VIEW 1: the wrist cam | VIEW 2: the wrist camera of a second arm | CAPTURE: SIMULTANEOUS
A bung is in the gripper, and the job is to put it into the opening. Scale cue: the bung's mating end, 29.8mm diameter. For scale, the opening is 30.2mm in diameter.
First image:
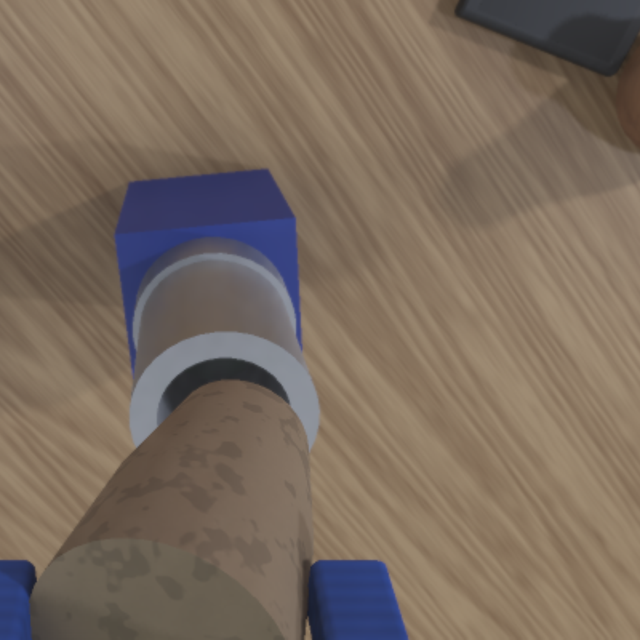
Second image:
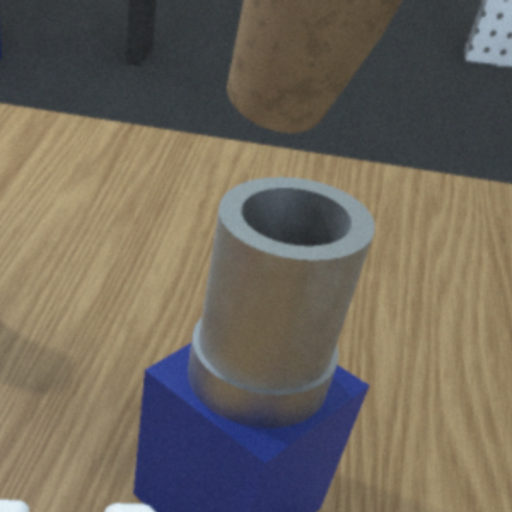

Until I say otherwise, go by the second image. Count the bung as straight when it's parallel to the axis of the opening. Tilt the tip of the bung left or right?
Right

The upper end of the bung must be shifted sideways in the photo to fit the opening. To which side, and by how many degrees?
Left, 12°

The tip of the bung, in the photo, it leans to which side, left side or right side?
left

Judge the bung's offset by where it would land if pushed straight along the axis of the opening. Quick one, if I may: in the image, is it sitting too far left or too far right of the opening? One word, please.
left

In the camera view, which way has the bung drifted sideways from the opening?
To the left

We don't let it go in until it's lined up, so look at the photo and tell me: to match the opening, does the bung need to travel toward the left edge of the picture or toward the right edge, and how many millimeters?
Toward the right edge, 11 mm

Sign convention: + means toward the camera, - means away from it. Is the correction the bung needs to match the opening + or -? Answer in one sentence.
The correction is -.

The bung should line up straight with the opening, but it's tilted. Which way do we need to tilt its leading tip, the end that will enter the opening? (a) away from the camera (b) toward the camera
b

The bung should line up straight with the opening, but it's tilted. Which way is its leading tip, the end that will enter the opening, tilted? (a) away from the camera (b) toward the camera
a

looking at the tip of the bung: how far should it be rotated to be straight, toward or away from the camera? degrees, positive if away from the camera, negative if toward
-11°
